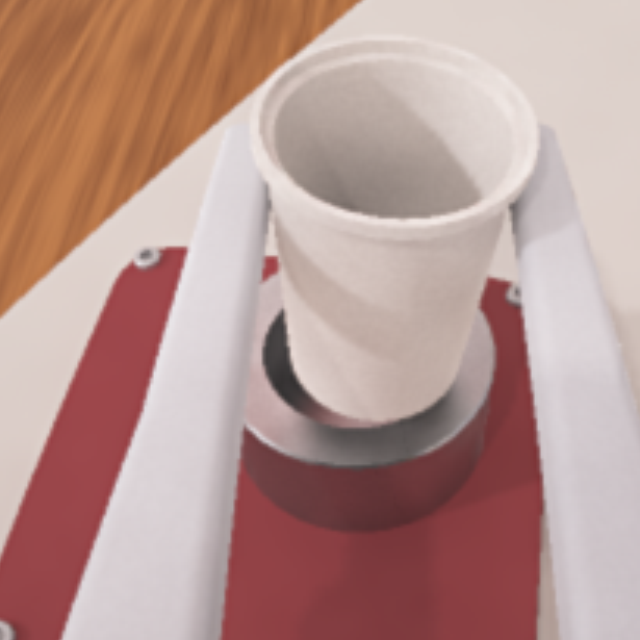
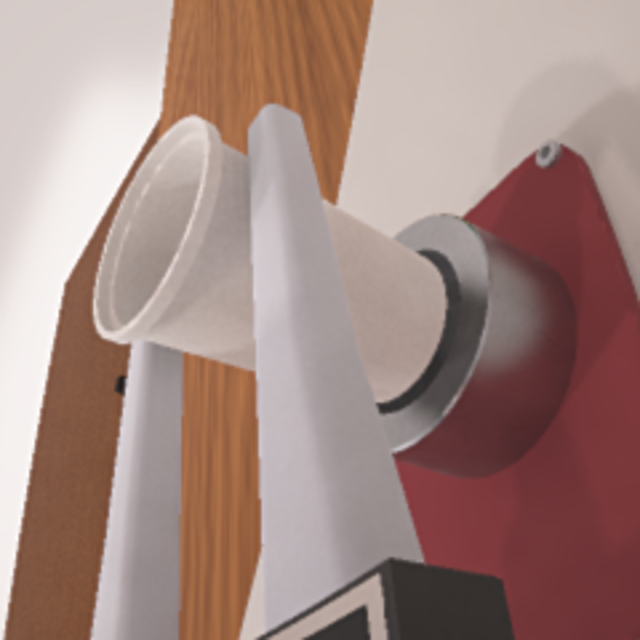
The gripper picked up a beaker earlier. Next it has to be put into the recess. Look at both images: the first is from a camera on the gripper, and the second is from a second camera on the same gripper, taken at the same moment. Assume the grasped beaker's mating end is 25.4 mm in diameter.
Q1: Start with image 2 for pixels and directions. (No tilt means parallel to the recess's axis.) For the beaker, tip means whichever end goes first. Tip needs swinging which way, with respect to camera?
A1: Toward the camera.
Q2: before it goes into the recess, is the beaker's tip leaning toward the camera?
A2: no
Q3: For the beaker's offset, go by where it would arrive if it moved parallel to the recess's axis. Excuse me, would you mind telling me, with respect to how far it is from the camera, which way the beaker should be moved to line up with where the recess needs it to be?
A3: Farther from the camera
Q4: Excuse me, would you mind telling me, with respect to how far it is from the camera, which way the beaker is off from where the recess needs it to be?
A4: Too near the camera
